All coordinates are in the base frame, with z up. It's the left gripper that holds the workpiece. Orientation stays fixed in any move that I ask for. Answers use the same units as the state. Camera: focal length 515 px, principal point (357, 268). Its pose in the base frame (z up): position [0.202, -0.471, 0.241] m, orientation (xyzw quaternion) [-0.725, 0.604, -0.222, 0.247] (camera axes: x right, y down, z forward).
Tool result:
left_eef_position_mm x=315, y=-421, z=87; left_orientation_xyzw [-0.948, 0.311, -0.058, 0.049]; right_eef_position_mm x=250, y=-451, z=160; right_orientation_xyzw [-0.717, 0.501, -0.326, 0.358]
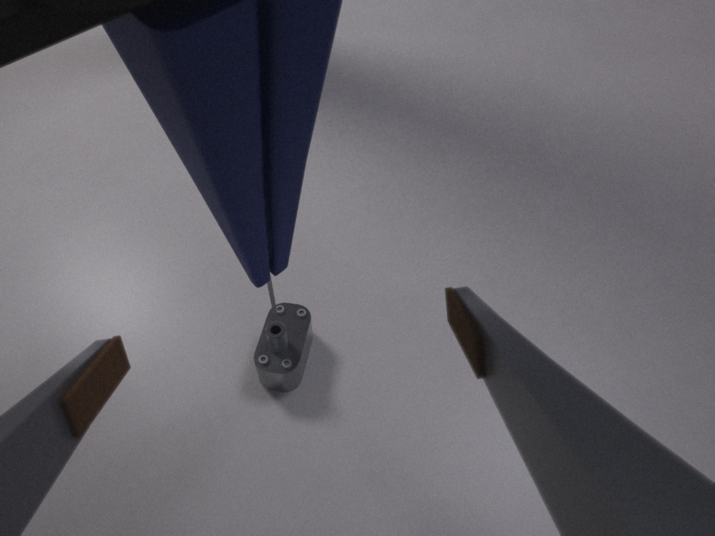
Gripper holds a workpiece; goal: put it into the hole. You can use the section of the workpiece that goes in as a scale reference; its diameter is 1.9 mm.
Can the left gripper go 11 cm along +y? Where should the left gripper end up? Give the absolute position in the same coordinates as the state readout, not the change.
x=315, y=-311, z=87
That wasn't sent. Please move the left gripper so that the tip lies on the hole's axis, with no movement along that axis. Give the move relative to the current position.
x=3, y=2, z=0
